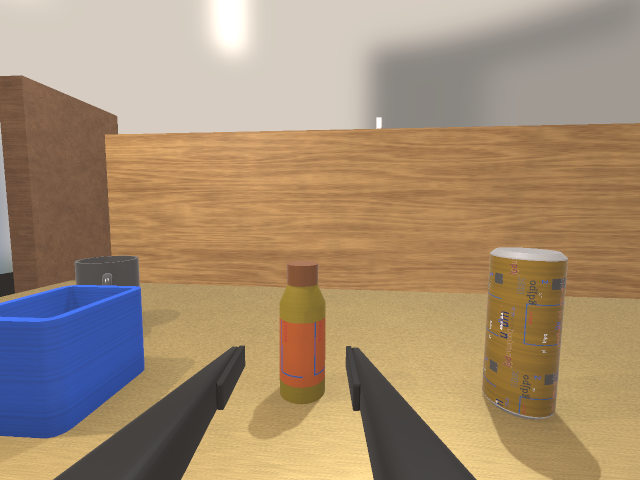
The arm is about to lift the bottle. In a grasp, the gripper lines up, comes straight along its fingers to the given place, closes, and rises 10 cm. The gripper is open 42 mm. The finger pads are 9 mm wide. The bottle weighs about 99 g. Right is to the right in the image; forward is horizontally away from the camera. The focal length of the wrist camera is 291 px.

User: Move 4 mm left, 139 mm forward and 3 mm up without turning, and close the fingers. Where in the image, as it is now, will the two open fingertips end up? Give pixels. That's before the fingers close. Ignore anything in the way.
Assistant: [280, 277] and [328, 278]

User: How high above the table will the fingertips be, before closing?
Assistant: 106 mm

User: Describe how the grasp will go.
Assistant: It's held firmly, and lifts cleanly.

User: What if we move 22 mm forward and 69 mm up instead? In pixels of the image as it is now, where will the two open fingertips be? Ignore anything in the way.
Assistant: [254, 192] and [343, 193]

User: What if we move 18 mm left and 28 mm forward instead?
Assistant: [224, 328] and [306, 329]
